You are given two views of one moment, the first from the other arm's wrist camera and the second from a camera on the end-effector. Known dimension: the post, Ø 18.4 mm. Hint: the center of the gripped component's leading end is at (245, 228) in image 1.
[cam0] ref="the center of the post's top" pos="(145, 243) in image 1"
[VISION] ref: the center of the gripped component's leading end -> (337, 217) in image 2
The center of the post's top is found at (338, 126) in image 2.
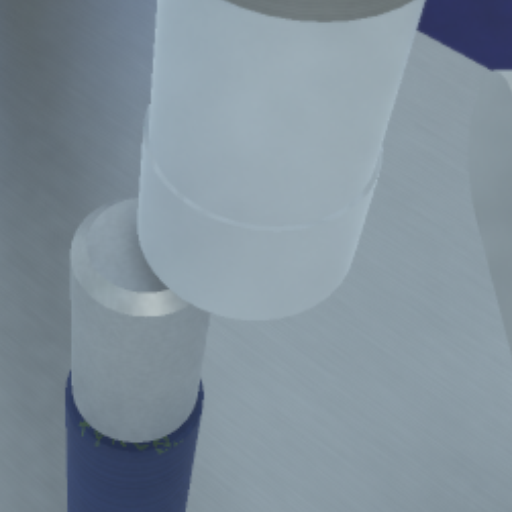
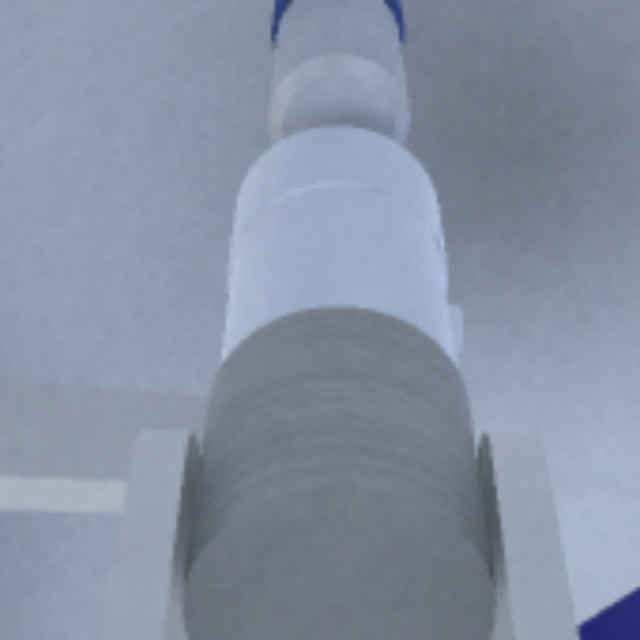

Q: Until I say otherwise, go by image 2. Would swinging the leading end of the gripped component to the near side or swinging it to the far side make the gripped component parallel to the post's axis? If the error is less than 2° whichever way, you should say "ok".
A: ok

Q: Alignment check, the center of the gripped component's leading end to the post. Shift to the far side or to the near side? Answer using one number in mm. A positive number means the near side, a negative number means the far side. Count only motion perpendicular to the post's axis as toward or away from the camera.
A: 12

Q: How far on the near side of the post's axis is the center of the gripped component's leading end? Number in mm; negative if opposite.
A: -12
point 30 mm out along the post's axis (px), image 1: (157, 69)
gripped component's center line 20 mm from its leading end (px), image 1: (265, 117)
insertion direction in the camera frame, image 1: [-0.05, 0.68, 0.73]
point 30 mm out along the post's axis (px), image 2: (339, 231)
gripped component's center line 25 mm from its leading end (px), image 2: (337, 314)
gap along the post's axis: 2 mm
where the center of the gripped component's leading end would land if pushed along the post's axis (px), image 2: (337, 211)
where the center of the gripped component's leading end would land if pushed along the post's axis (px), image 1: (244, 238)
